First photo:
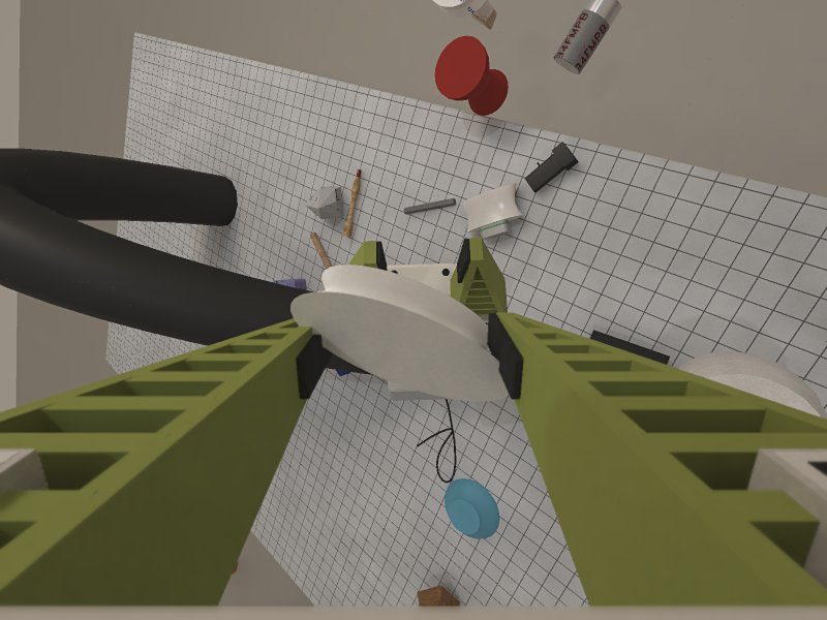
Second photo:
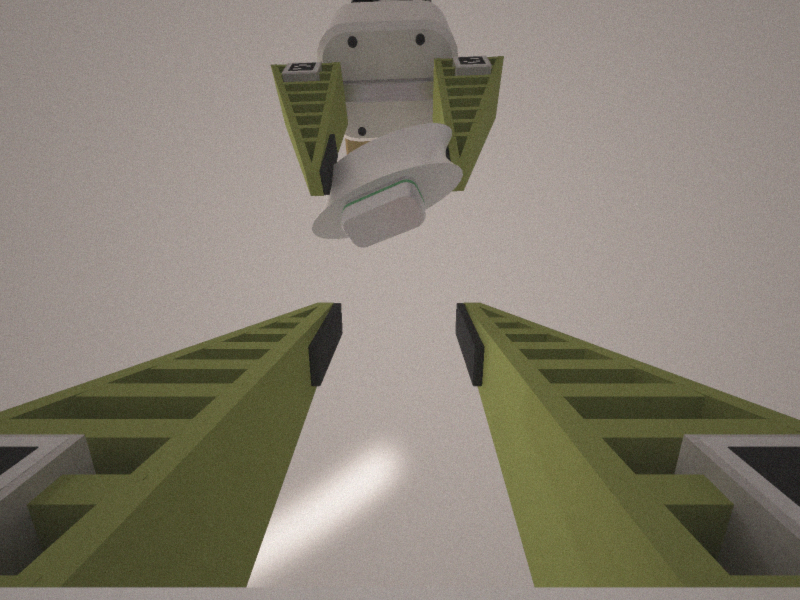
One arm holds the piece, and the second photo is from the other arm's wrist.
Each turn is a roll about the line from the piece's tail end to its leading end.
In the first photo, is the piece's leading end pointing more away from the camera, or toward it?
Away
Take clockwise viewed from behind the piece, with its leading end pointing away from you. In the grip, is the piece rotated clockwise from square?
Yes
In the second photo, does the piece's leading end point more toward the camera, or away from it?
Toward
